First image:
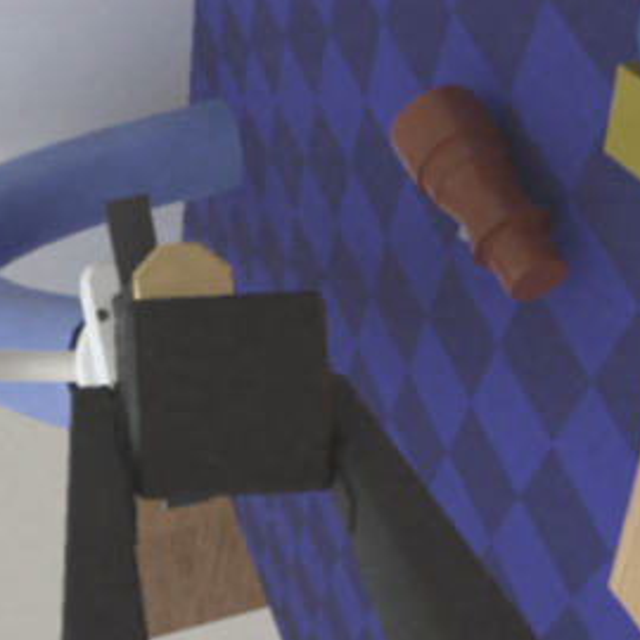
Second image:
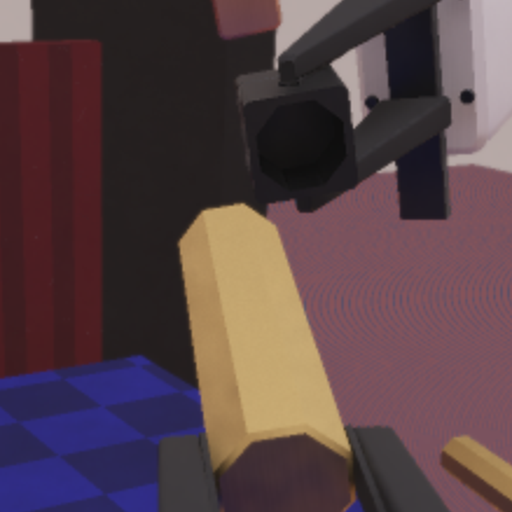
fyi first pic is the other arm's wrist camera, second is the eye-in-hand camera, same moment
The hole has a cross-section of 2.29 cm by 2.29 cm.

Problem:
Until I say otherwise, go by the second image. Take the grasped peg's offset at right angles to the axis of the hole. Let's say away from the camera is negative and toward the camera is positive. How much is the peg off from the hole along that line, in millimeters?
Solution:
-1.0 mm
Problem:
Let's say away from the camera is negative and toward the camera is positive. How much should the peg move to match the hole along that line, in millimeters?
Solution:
+1.0 mm
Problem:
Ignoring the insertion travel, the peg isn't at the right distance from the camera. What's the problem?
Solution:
It's too far from the camera.
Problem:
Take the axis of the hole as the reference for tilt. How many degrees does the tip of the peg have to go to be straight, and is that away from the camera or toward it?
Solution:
5°, away from the camera
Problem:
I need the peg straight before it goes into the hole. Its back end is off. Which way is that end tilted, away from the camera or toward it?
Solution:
Away from the camera.
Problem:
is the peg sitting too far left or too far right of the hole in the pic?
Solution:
too far left
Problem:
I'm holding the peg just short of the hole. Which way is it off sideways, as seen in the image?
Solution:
Left.
